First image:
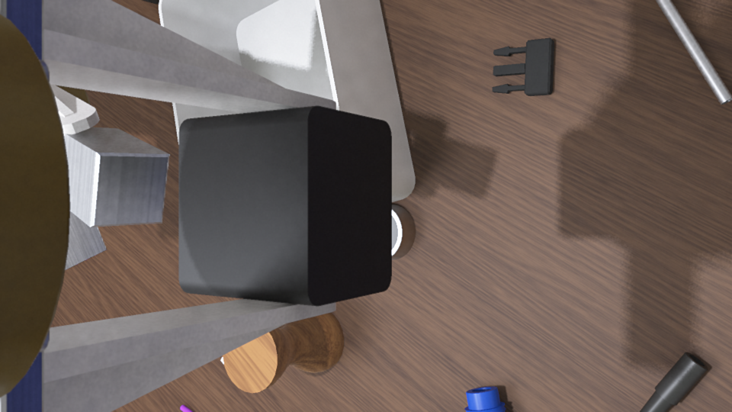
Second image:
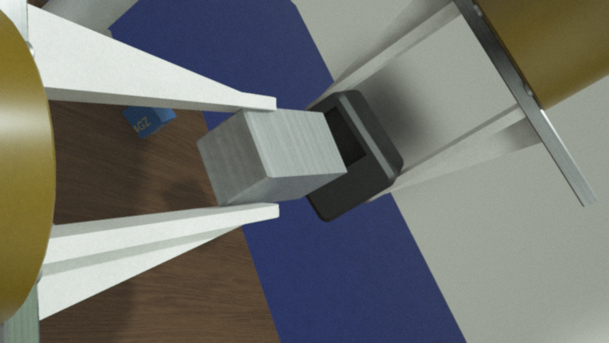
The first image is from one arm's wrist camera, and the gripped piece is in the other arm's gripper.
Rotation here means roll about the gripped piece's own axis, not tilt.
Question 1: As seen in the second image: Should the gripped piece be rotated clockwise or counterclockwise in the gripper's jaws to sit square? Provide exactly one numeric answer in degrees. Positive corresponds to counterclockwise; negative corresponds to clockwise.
-25
